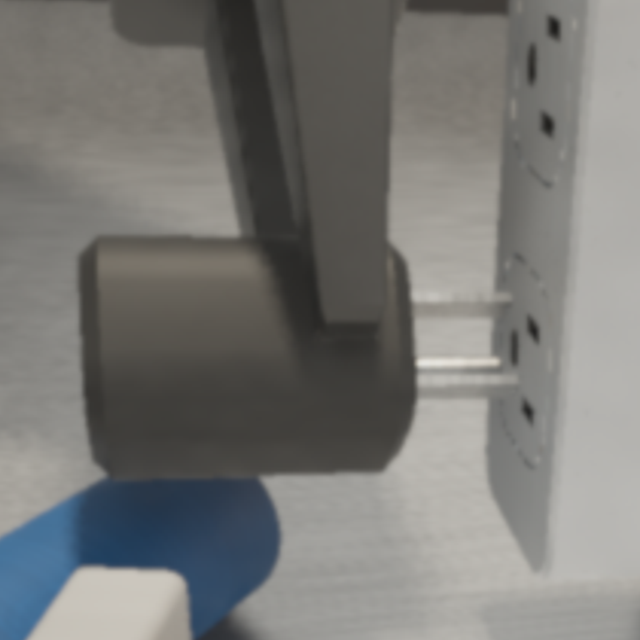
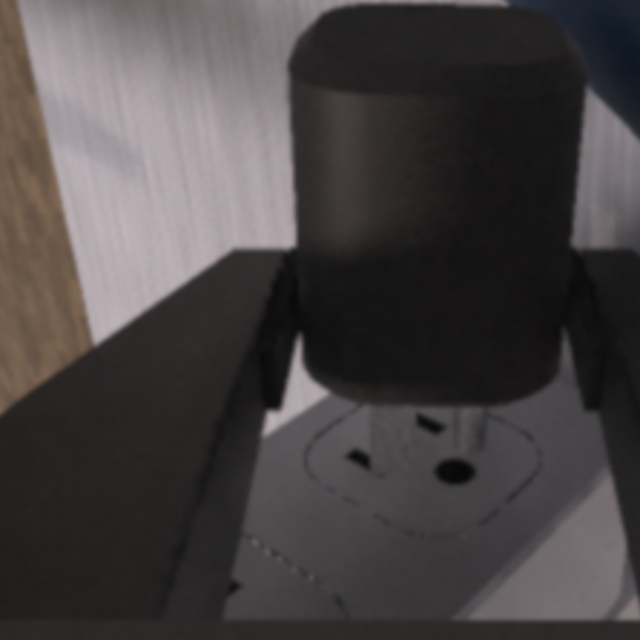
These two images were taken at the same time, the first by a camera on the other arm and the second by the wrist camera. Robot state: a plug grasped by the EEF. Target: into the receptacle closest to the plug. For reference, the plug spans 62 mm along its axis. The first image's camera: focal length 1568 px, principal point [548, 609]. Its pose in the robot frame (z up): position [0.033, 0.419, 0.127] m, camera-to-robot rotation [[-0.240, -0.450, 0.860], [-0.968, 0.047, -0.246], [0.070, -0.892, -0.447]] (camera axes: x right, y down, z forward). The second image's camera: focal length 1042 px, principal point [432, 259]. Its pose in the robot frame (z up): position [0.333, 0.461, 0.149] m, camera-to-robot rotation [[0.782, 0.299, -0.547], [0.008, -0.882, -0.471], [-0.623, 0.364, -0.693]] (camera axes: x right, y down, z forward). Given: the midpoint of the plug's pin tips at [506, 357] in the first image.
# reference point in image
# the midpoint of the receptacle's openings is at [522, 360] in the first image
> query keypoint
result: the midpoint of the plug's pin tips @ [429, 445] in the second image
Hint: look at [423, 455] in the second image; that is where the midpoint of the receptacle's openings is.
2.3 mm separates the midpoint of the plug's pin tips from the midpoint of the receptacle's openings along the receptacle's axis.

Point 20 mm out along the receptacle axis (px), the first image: [392, 361]
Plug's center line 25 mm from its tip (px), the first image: [342, 359]
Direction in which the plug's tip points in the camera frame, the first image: [0.97, -0.05, 0.23]
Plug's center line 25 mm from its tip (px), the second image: [432, 298]
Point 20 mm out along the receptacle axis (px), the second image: [423, 340]
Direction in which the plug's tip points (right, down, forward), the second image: [-0.02, 0.88, 0.47]
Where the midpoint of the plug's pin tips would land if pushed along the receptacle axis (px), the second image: [429, 458]
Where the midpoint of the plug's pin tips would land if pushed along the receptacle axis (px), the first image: [521, 357]
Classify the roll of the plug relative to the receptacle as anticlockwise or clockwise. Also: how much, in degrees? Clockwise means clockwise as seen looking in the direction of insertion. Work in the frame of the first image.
39 degrees anticlockwise
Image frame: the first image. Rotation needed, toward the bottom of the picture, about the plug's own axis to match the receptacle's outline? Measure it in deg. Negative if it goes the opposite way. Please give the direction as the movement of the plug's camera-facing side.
+39
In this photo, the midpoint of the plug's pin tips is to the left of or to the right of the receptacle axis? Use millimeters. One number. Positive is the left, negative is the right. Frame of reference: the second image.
-1
